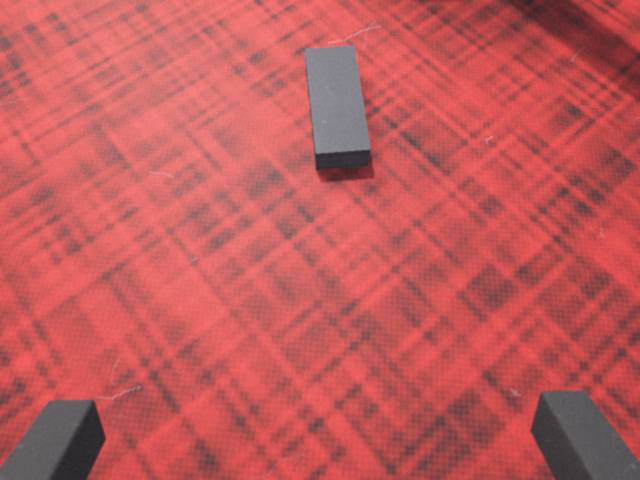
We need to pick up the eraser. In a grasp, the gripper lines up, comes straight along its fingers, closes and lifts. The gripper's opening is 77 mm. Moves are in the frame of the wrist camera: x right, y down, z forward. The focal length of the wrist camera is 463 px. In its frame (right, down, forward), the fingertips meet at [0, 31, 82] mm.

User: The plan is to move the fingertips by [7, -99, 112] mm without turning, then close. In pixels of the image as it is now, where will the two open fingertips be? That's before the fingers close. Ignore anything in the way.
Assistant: [245, 80] and [428, 77]

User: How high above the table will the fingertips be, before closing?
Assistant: 9 mm

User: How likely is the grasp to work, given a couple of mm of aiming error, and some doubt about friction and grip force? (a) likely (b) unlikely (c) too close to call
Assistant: a

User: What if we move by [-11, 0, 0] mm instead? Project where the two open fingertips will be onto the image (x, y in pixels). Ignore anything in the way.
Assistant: [40, 420] and [474, 412]

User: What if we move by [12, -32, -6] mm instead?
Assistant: [154, 240] and [622, 233]

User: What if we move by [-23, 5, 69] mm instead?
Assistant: [131, 353] and [368, 349]
